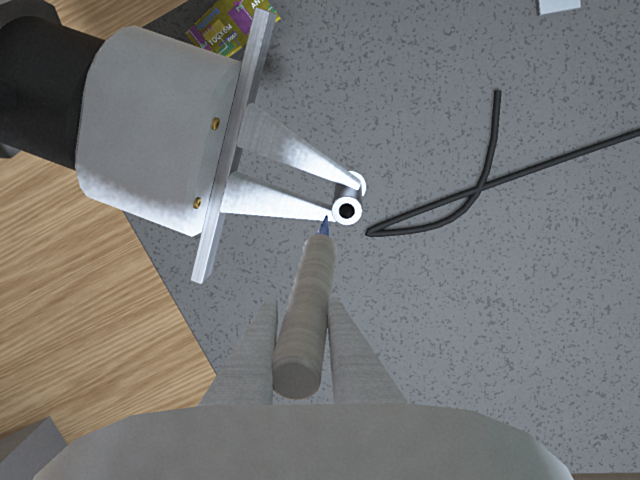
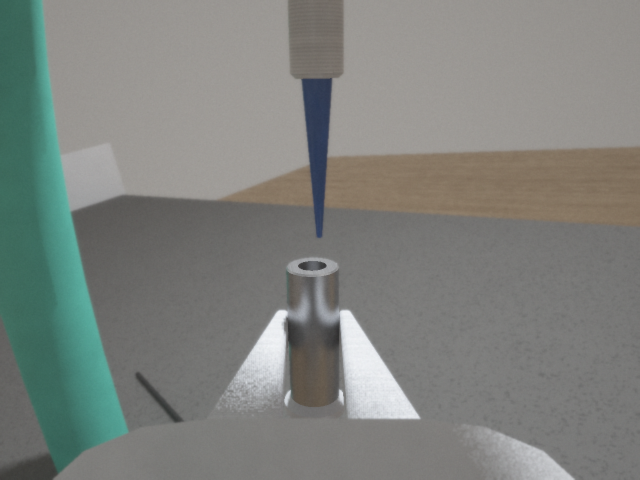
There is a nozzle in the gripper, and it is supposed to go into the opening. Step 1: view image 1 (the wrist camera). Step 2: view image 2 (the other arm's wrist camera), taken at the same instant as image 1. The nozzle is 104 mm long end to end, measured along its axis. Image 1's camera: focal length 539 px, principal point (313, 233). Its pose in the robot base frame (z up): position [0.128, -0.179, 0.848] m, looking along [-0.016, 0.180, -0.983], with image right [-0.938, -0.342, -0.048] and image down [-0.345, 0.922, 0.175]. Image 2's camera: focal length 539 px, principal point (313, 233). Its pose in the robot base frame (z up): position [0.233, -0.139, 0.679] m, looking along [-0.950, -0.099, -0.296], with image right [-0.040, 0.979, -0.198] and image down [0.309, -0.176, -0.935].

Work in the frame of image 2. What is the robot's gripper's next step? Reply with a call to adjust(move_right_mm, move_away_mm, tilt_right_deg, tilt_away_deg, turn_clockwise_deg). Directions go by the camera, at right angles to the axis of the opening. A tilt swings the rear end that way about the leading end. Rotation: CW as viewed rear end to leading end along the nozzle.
adjust(-1.7, 7.3, 0, 0, 0)
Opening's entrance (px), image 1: (346, 211)
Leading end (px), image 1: (326, 216)
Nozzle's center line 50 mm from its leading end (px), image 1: (315, 270)
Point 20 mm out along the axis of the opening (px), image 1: (345, 227)
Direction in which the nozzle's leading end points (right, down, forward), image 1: [0.09, -0.35, 0.93]
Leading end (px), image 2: (319, 237)
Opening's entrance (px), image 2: (312, 265)
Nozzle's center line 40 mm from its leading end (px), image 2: (316, 40)
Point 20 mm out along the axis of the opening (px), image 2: (310, 181)
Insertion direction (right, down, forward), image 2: [0.02, 0.96, 0.29]
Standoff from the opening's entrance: 9 mm
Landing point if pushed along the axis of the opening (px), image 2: (320, 276)
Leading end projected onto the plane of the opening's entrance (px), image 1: (328, 209)
